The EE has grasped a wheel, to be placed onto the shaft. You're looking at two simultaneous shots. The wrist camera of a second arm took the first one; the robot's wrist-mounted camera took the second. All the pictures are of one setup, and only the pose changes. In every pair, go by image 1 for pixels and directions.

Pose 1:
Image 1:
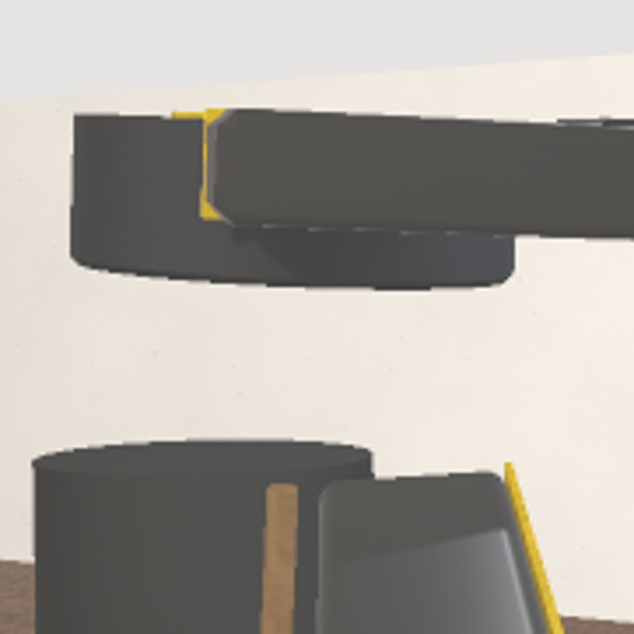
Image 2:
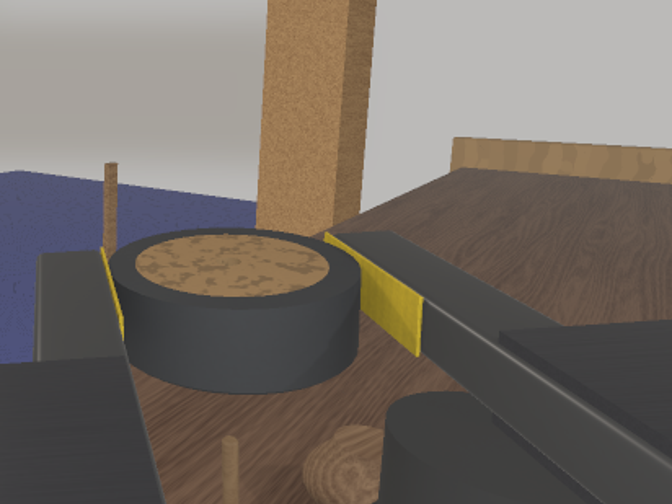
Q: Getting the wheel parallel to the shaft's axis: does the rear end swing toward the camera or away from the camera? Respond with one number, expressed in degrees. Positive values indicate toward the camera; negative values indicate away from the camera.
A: 0.0
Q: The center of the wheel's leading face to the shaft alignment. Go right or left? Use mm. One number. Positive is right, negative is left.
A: 0
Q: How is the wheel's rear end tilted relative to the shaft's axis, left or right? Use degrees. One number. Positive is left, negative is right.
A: 0.0
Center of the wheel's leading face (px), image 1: [292, 270]
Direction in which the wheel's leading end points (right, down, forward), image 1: [-0.05, 1.00, 0.08]
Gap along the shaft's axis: 23 mm

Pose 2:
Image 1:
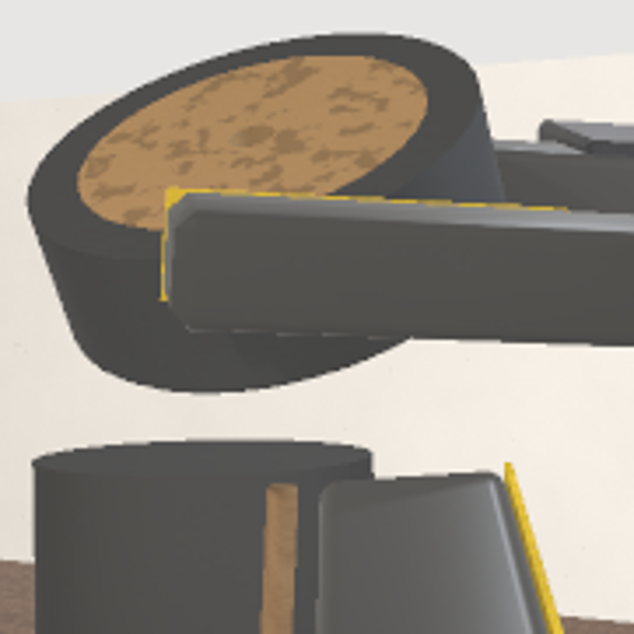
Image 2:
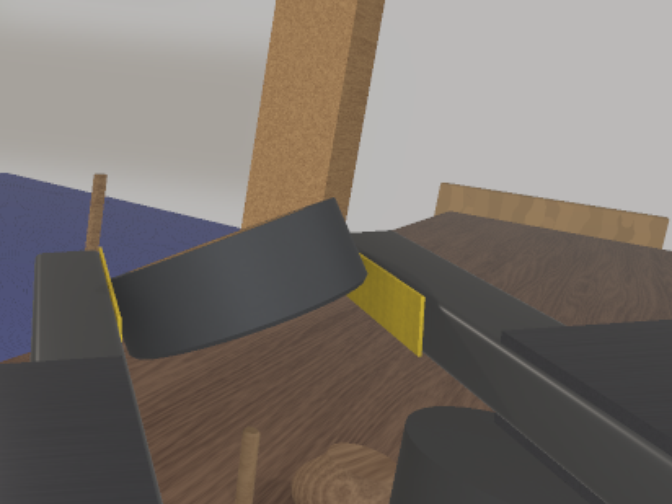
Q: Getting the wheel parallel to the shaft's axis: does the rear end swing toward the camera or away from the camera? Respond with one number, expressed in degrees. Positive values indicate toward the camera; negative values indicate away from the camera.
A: -25.5
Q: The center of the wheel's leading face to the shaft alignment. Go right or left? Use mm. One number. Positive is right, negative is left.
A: 0
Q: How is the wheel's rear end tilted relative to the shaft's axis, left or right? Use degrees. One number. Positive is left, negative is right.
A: 16.5
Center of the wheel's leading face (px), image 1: [289, 267]
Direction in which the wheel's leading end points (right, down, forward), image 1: [0.23, 0.84, 0.49]
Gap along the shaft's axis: 23 mm
